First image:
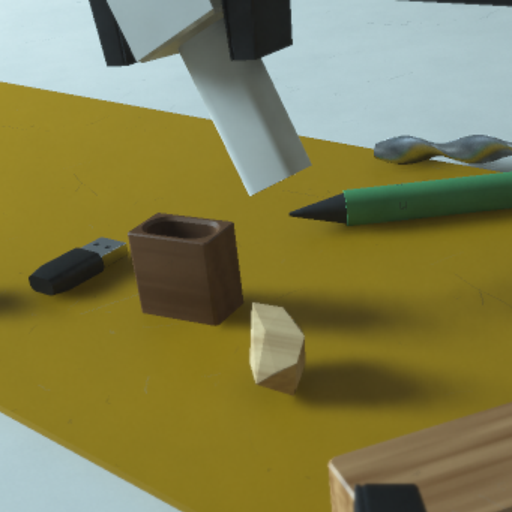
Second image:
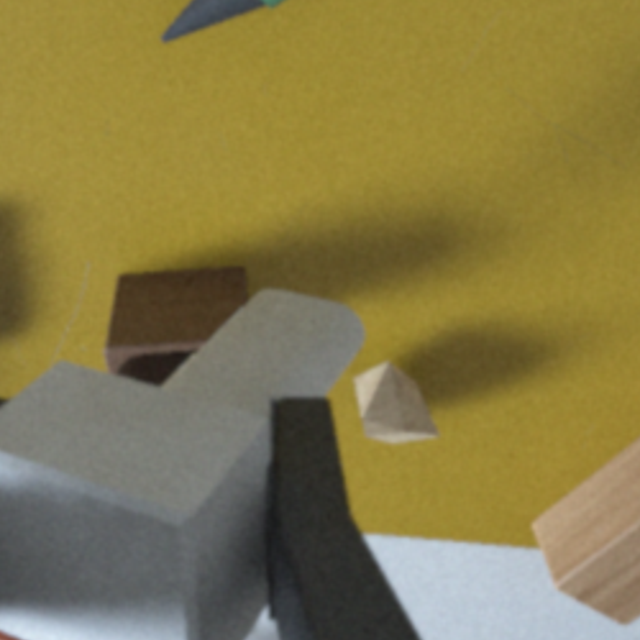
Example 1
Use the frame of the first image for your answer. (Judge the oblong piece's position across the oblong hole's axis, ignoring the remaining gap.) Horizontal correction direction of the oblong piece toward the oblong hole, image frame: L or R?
L

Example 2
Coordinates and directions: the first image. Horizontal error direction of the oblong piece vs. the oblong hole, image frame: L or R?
R

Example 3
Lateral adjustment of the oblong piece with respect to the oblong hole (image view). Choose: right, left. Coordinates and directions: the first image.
Left

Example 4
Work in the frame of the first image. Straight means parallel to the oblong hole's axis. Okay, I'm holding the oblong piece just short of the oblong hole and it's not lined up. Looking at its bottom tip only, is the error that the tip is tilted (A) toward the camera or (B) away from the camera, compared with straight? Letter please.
A

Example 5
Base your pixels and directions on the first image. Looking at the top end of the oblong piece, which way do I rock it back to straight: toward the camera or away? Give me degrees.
Toward the camera, 21°

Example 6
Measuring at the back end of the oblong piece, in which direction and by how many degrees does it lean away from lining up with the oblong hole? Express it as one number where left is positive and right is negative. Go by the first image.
+19°

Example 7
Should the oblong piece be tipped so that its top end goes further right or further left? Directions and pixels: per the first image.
right

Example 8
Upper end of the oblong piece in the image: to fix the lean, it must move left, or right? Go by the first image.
right

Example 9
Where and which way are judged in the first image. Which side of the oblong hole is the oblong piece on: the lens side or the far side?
the far side

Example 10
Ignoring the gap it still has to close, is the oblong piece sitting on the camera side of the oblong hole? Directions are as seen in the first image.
No

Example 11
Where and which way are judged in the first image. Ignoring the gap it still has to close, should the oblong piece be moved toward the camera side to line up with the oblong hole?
Yes
